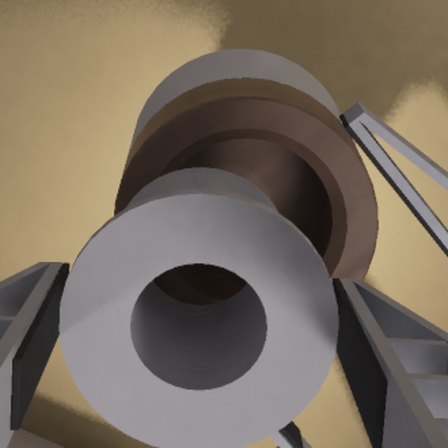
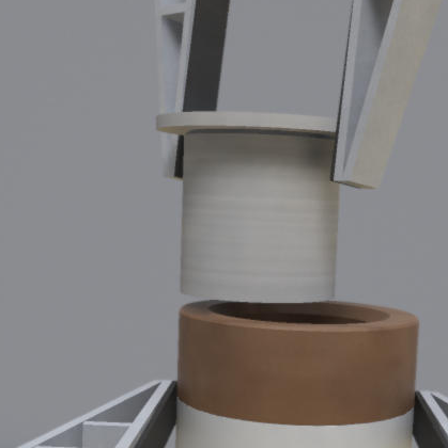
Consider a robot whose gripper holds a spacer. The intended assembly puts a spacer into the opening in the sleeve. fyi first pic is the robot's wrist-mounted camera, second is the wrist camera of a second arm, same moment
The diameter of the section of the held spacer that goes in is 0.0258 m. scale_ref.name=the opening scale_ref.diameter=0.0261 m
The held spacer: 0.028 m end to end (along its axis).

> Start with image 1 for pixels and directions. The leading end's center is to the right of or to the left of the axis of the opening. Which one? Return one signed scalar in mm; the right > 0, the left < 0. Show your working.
Leading end at [200, 251], opening at [245, 227]
Gap along the axis ≈ 2.4 mm
Pushed straight in, it lands at [201, 246]
Its miss has a component of 45.4 px to the left
Scale that way ≈ 6.72 px/mm
Offset = 45.4 / 6.72 = 6.8 mm
Answer: -6.8
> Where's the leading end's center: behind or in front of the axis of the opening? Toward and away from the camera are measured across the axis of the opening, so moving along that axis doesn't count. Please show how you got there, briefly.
Image 1: leading end at [200, 251], opening at [245, 227]
Image 2: leading end at [257, 293], opening at [299, 311]
Let g be the gap along the axis, d the offset away from image 1's camera, and s the offset to the right in image 1
s ≈ -6.8 mm
In image 1 it looks 3.0 mm out along the axis: 0.32 g + 0.95 d + 0.06 s = 3.0
In image 2 it looks 2.6 mm out along the axis: 0.99 g - 0.1 d - 0.07 s = 2.6
Solving: g = 2.4 mm, d = 2.8 mm
Answer: behind
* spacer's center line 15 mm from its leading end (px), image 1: [199, 288]
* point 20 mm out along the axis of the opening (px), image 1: [250, 274]
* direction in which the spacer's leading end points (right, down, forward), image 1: [0.01, -0.27, 0.96]
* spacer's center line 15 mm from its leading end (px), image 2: [260, 203]
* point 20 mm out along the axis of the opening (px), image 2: [304, 189]
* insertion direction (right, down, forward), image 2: [-0.04, 0.99, 0.13]
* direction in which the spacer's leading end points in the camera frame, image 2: [-0.04, 0.99, 0.13]
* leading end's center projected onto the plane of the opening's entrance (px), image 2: [256, 308]
